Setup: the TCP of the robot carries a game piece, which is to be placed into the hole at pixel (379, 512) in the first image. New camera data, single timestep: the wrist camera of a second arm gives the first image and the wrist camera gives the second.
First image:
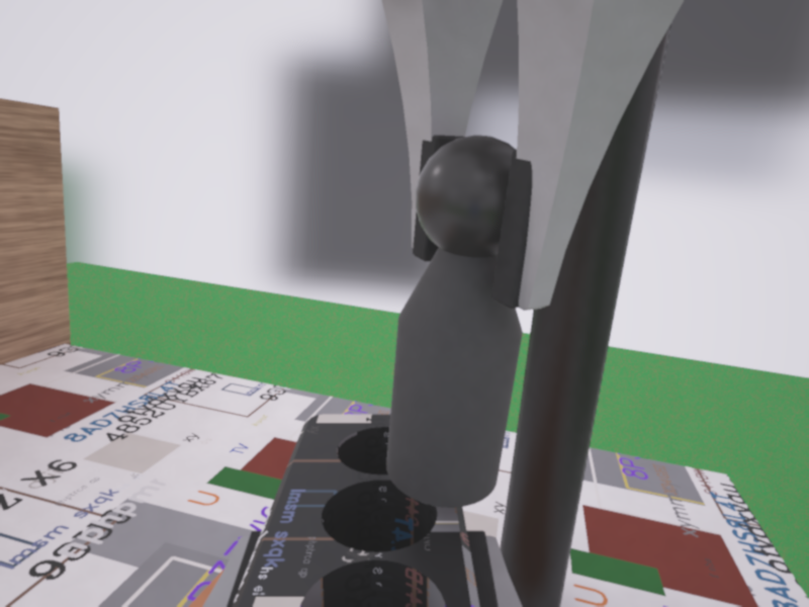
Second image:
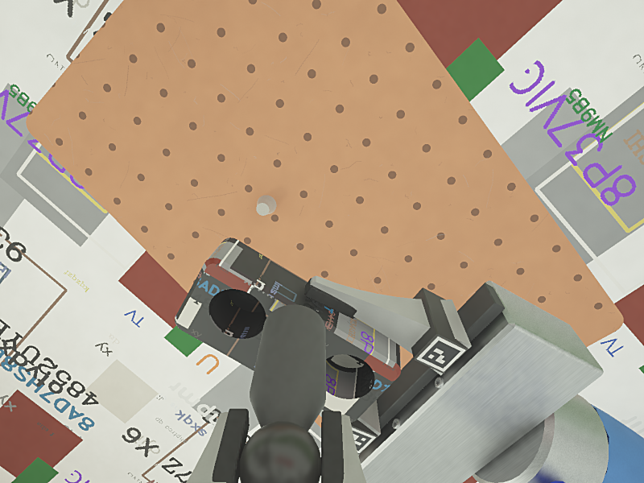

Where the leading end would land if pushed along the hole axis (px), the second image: (298, 319)
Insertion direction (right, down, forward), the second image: [0.14, -0.42, 0.90]
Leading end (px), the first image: (441, 469)
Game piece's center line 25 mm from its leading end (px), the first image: (453, 371)
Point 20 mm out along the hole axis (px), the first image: (378, 429)
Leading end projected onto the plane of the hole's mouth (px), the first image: (441, 498)
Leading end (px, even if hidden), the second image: (294, 330)
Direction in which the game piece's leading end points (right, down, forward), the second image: [0.00, -0.42, 0.91]

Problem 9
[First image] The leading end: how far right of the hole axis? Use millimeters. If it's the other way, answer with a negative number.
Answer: 13.8

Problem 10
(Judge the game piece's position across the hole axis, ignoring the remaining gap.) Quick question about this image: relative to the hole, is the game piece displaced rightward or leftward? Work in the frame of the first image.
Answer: It's displaced rightward.

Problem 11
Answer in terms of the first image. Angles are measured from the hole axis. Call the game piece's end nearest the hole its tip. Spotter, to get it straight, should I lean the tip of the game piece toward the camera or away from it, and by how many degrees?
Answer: Toward the camera, 7°

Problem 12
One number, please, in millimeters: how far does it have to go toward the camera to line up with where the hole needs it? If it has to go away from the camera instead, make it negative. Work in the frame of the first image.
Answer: +5.2 mm

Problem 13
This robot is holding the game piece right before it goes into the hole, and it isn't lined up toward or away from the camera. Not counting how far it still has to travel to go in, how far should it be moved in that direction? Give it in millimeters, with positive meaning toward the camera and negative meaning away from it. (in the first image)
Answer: +5.2 mm
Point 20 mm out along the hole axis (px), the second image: (282, 379)
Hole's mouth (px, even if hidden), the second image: (292, 346)
